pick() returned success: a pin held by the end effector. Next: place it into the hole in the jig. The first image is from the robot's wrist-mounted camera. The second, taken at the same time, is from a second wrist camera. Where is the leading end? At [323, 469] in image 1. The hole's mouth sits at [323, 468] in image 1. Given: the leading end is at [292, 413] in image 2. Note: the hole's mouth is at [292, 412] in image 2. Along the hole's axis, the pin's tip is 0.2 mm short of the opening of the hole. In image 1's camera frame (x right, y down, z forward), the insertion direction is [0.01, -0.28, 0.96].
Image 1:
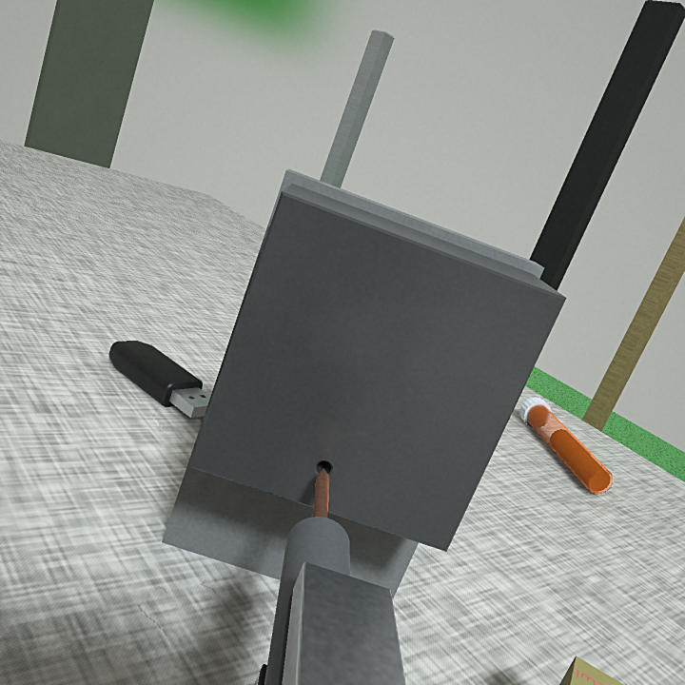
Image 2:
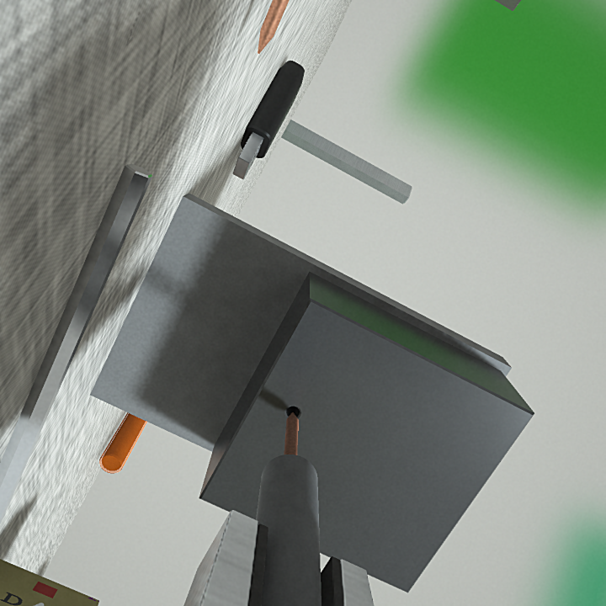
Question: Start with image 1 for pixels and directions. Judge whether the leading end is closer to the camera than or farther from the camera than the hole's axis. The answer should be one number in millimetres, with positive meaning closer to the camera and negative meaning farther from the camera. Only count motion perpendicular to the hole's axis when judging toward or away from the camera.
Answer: 0.0
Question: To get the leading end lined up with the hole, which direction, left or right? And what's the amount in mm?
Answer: 0.0 mm
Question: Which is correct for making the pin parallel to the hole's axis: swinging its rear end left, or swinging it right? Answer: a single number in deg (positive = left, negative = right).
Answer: 0
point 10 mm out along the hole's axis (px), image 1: [321, 494]
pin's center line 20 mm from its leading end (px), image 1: [319, 524]
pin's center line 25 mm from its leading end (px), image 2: [289, 475]
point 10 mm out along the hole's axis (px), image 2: [291, 435]
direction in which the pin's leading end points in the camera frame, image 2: [0.01, -0.28, 0.96]
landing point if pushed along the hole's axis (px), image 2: [292, 412]
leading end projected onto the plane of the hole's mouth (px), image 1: [323, 469]
